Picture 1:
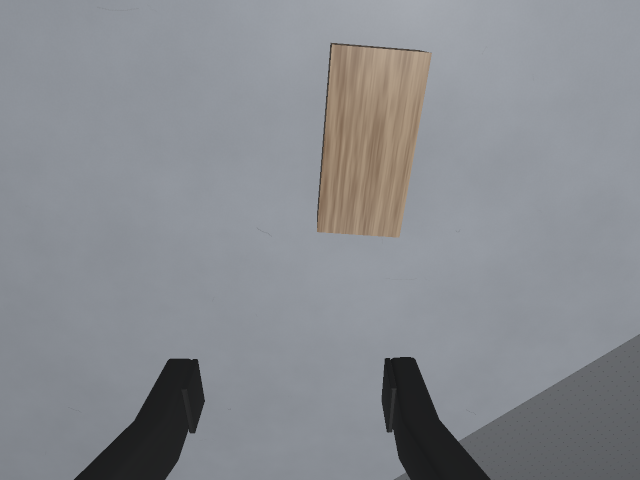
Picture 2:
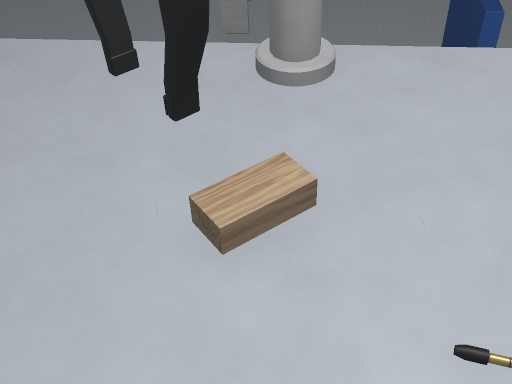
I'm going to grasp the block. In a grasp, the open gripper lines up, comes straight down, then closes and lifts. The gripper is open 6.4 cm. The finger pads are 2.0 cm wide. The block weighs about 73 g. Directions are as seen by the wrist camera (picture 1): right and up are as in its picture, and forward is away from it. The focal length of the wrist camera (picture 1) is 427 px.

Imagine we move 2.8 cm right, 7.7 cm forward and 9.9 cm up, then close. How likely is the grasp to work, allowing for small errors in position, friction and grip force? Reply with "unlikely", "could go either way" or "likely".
likely

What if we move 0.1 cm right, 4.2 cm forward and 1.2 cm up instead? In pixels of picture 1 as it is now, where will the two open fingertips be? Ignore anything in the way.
[230, 322] and [371, 321]

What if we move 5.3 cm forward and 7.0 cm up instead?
[232, 197] and [366, 197]

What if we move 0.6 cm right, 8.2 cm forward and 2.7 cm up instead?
[255, 281] and [372, 280]

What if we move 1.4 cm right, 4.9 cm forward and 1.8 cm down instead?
[259, 384] and [396, 383]
